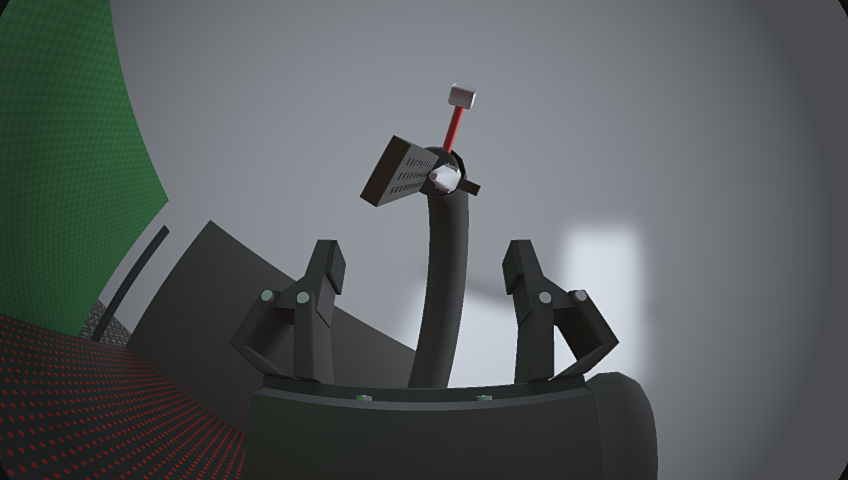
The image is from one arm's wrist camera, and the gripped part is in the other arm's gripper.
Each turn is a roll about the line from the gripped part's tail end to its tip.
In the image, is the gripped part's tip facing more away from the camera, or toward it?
toward
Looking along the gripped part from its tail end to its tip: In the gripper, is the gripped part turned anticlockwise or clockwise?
anticlockwise
